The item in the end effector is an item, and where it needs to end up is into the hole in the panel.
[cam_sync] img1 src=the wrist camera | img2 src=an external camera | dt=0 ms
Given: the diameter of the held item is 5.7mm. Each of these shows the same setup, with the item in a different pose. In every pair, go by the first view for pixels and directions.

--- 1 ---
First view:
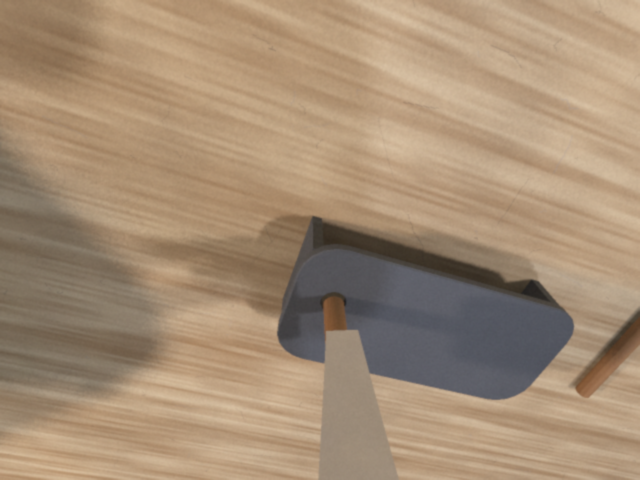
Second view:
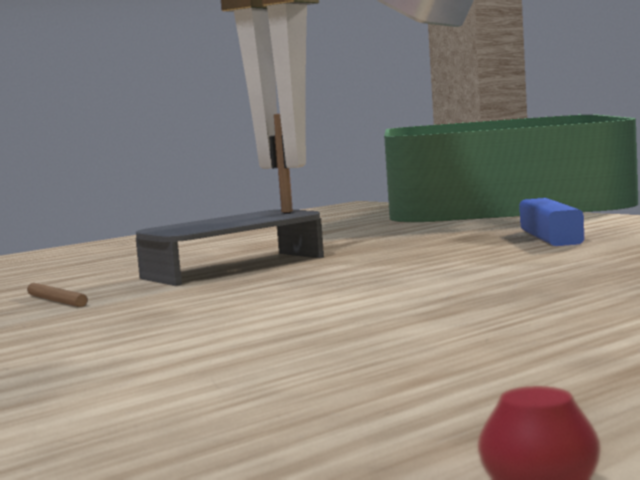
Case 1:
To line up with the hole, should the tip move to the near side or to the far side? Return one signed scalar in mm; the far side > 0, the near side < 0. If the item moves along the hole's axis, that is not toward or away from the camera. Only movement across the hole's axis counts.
0.0
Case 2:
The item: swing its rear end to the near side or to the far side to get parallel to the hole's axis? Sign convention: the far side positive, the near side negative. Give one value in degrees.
0
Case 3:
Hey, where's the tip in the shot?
[333, 303]

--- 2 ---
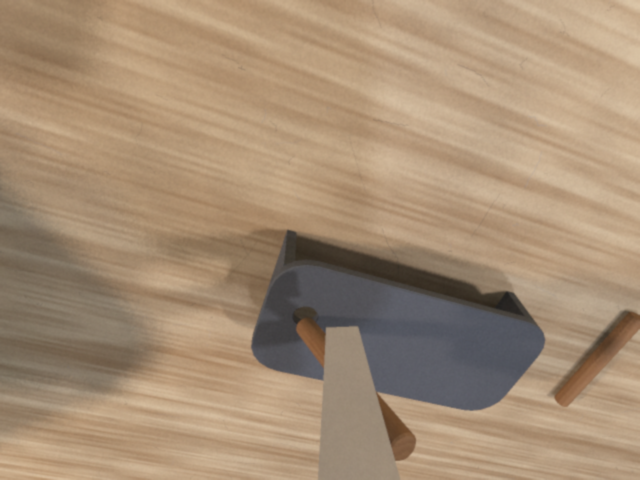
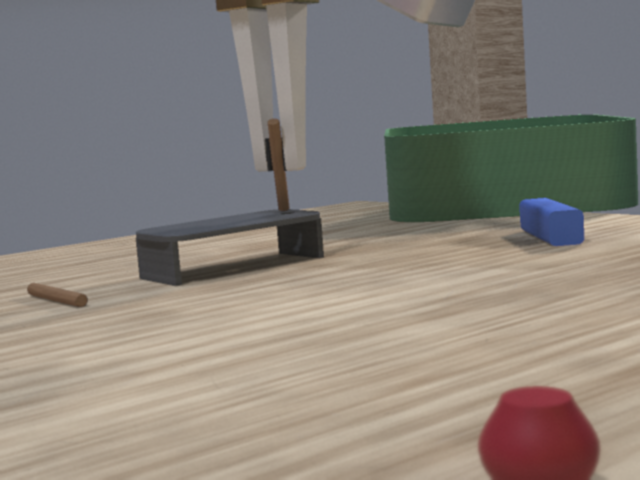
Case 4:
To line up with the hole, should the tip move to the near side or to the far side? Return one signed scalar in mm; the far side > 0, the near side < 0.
-1.6
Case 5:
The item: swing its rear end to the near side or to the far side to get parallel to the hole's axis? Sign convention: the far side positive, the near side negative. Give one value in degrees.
14
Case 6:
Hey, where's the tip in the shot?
[305, 326]

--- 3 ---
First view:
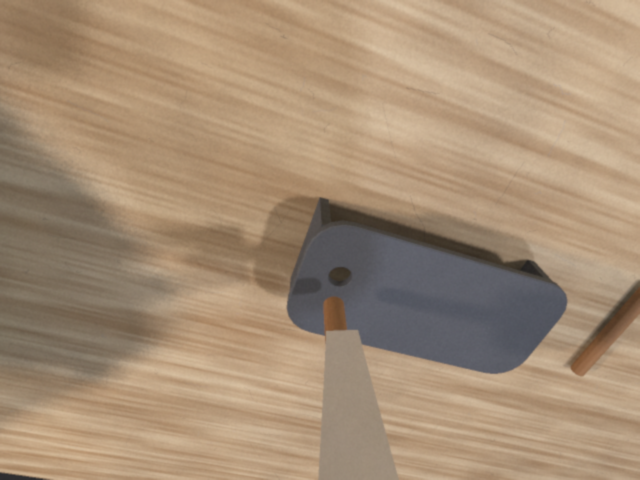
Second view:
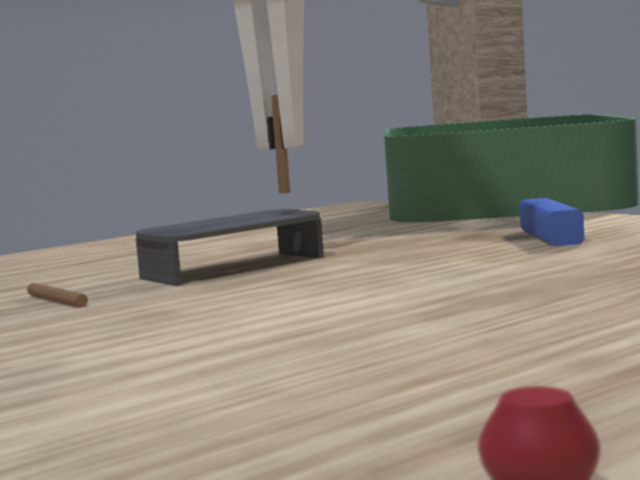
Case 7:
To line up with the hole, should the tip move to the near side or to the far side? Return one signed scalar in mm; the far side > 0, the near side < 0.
-2.0
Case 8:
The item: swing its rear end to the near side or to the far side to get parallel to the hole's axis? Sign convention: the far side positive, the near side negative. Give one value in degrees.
0
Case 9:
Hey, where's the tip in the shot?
[333, 303]

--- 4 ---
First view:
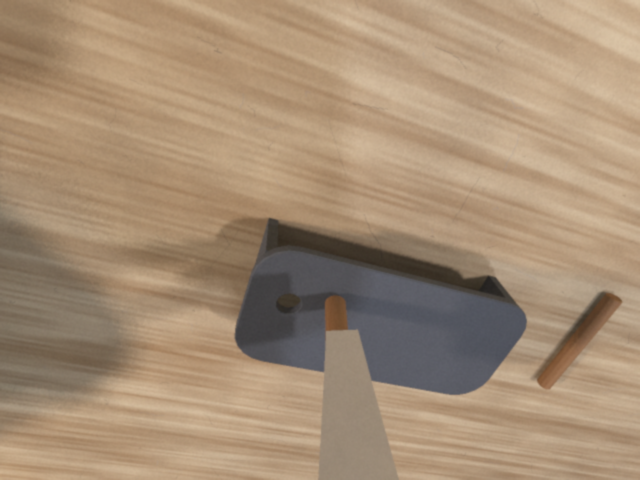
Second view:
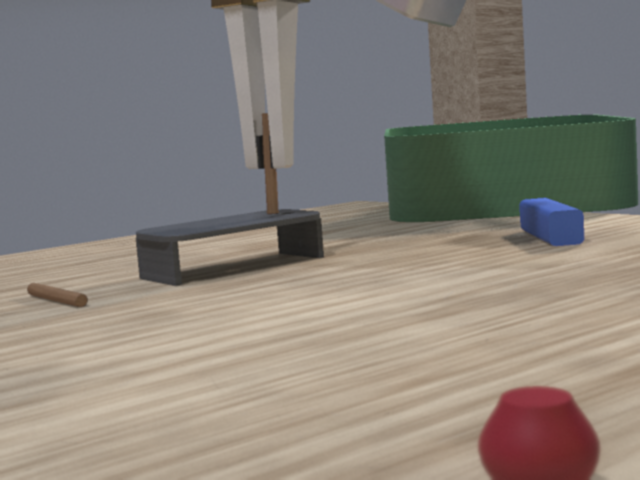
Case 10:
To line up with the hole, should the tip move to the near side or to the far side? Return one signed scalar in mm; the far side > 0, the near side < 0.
0.1
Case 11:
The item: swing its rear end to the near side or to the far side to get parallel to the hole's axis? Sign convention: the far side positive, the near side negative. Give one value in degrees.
-1
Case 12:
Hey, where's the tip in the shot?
[335, 302]

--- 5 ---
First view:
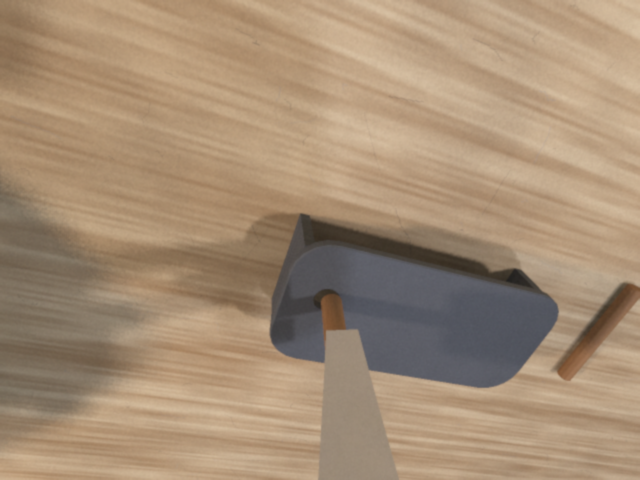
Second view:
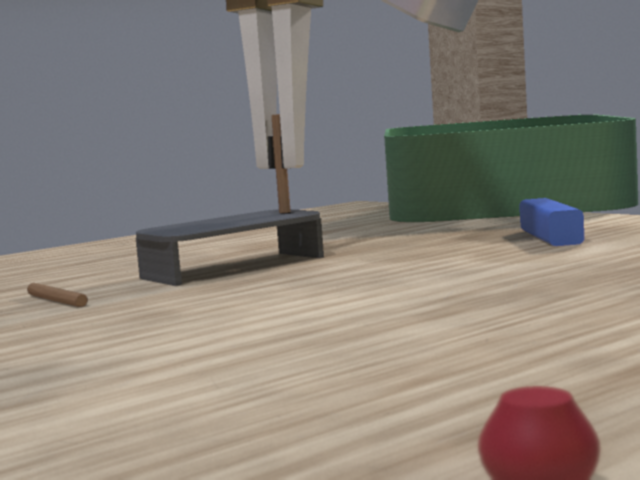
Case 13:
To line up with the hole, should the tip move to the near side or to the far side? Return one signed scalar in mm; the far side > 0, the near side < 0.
-0.6
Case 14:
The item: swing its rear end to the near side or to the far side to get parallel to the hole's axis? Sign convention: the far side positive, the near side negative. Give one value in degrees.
-2
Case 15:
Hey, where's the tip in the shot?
[331, 301]
